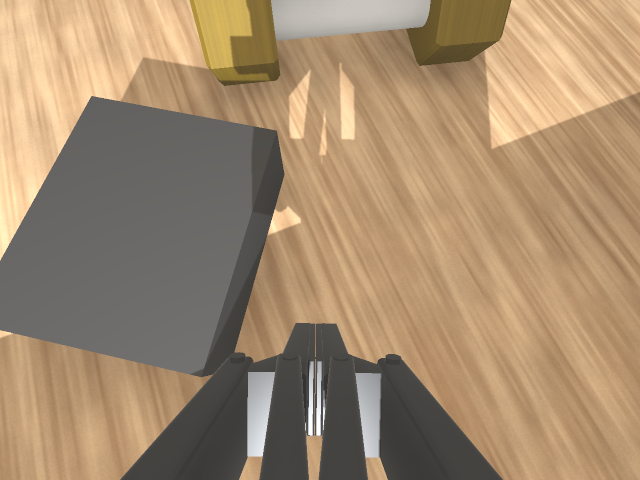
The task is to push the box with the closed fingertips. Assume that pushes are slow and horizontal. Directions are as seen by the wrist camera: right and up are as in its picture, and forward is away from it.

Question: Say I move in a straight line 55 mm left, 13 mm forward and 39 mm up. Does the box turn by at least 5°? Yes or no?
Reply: No

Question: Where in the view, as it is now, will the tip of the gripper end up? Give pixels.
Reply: [198, 257]

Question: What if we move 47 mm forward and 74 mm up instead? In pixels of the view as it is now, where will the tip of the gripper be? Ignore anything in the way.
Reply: [316, 194]

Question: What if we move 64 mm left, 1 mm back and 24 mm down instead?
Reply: [166, 408]

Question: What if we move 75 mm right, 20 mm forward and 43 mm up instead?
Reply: [469, 248]

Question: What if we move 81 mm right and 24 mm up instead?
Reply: [504, 293]
